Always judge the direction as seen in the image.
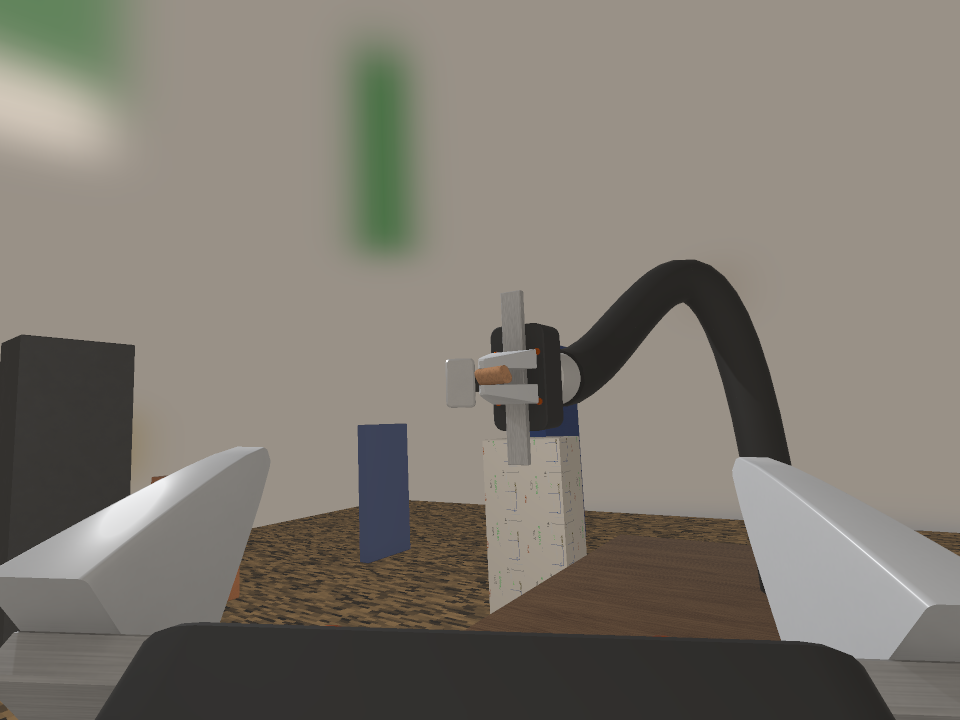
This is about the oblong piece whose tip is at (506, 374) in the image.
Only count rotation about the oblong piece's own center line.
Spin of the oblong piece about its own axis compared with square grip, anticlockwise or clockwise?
Anticlockwise

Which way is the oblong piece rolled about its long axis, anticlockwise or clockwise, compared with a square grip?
Anticlockwise
